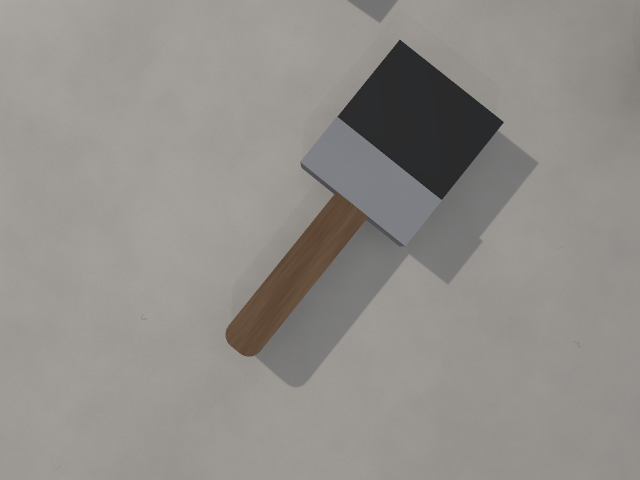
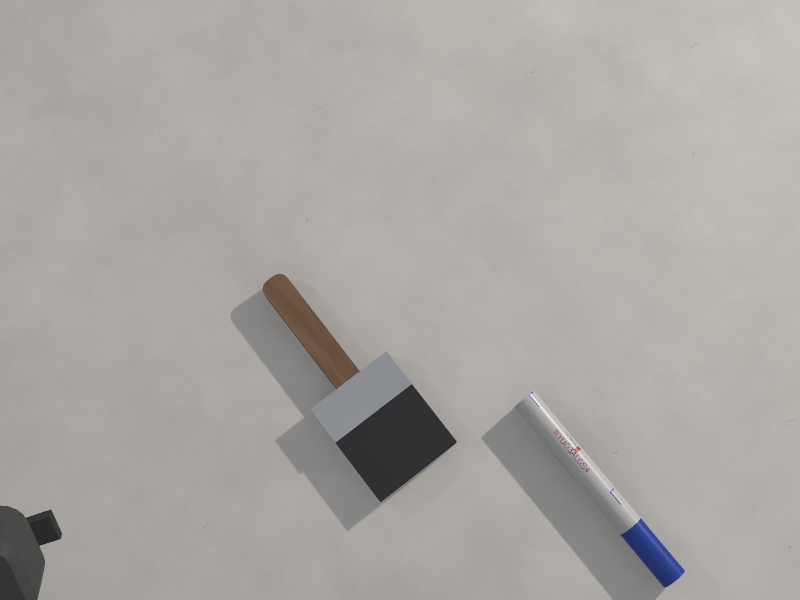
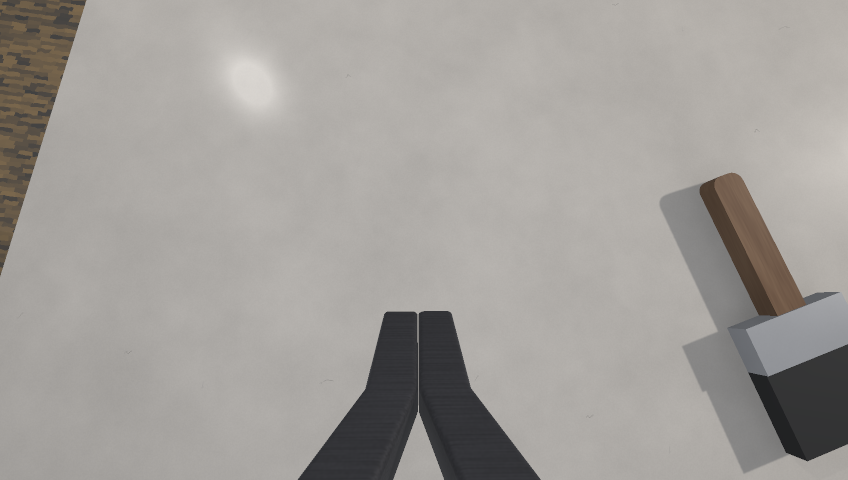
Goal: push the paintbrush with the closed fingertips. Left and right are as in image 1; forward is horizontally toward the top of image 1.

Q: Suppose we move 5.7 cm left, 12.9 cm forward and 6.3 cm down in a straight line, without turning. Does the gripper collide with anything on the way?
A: No
